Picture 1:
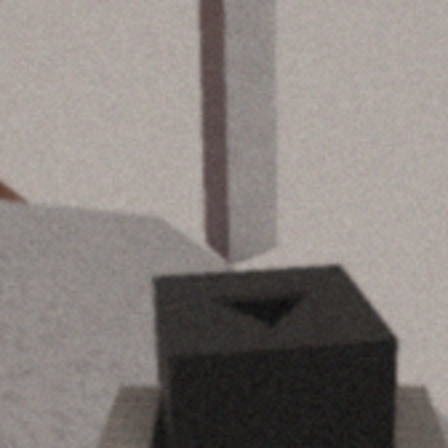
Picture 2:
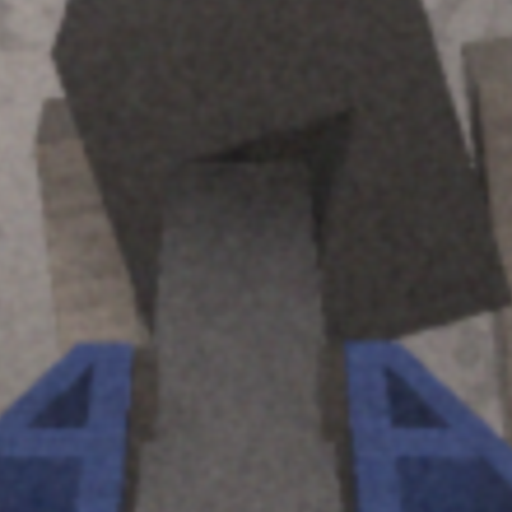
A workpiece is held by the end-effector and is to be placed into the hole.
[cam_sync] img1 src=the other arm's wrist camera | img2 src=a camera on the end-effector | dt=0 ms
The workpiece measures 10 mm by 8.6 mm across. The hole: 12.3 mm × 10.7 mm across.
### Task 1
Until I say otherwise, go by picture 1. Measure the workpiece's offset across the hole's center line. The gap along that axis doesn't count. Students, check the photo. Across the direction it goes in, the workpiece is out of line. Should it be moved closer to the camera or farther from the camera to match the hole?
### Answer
Closer

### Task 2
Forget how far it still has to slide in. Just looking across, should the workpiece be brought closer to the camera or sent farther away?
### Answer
closer

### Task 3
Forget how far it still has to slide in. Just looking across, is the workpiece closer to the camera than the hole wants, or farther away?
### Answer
farther away

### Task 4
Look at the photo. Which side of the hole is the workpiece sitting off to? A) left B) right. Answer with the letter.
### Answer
A
